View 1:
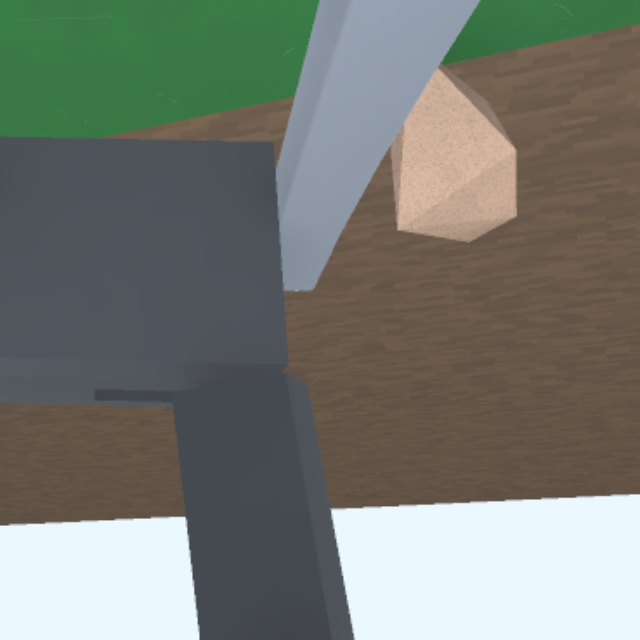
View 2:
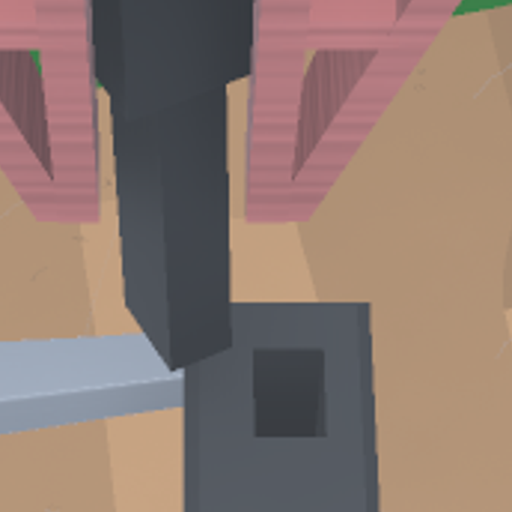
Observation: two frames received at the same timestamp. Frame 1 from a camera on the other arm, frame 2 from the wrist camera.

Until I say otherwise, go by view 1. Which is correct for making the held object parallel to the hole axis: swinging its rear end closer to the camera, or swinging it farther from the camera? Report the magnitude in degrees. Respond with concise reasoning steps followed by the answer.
If it were straight, the held object would be seen about 81° from end-on
It's seen about 80° from end-on
Its rear end leans 81 - 80 = 1° closer to the camera, so its tip points farther from the camera
Answer: 1 degree farther
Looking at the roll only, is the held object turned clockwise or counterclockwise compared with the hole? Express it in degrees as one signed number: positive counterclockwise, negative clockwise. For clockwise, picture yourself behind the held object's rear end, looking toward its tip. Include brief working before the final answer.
Across its tip, its midline runs from (186, 397) to (297, 378)
Matched to the hole, that would run from (182, 392) to (298, 383)
So it's rolled about 27° counterclockwise
Answer: +27
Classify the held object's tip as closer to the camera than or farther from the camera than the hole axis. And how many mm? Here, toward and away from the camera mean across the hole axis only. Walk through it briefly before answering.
View 1: tip at (240, 388), hole at (147, 396)
View 2: tip at (177, 325), hole at (289, 392)
Let g be the gap along the axis, d the offset away from view 1's camera, and s the offset to the right in view 1
s ≈ 7.4 mm
In view 1 it looks -0.7 mm out along the axis: 0.99 g + 0.15 d - 0.01 s = -0.7
In view 2 it looks -10.2 mm across the axis (right is positive): 0.98 d - 0.18 s = -10.2
Solving: g = 0.7 mm, d = -9.0 mm
Answer: 9.0 mm closer
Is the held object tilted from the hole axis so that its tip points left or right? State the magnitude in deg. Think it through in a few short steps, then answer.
Tip at (240, 388)
10 mm back along its center line: (261, 531)
If it were straight, that would be at (246, 532)
The difference has a component of 14.8 px right
At about 14.21 px/mm, that's 14.8 / 14.21 = 1.0 mm
Its rear end leans asin(1.0 / 10) = 6° that way, so its tip points left
Answer: 6 degrees left
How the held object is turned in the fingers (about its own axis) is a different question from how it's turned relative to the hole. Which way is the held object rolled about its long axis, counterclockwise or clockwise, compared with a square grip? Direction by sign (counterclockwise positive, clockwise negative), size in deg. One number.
+27
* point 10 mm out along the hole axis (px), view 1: (148, 522)
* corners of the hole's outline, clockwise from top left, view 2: (252, 348), (323, 348), (326, 437), (254, 437)
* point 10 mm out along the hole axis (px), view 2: (294, 323)
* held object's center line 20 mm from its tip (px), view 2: (170, 157)
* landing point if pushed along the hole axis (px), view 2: (177, 330)
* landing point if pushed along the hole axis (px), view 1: (239, 379)
